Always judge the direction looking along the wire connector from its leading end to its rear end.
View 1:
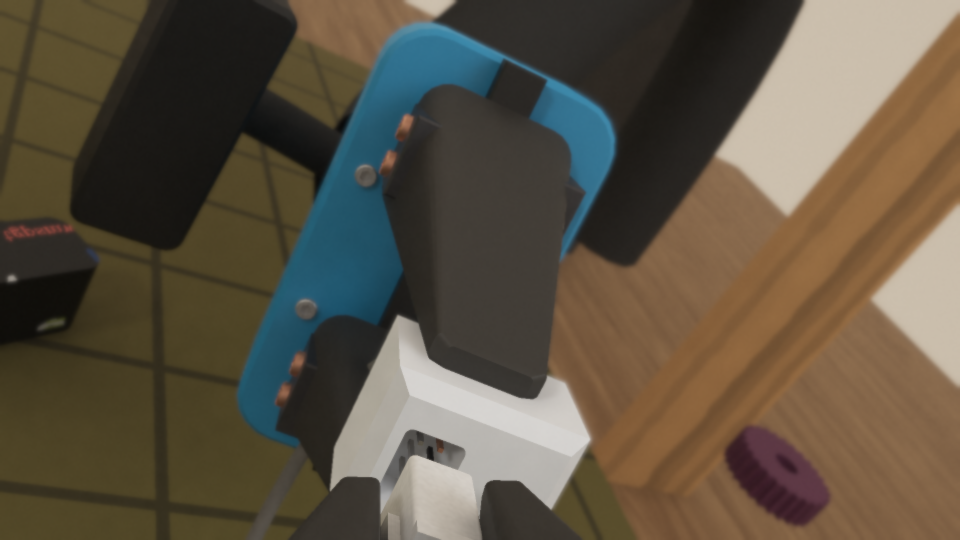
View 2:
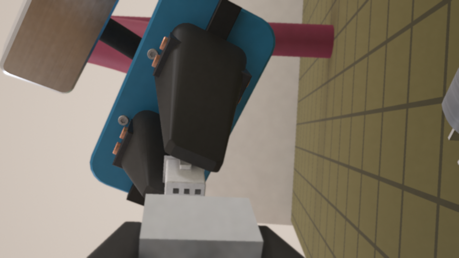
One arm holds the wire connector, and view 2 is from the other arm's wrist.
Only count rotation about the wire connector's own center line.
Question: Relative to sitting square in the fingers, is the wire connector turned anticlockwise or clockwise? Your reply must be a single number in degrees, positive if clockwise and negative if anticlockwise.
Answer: -20.4
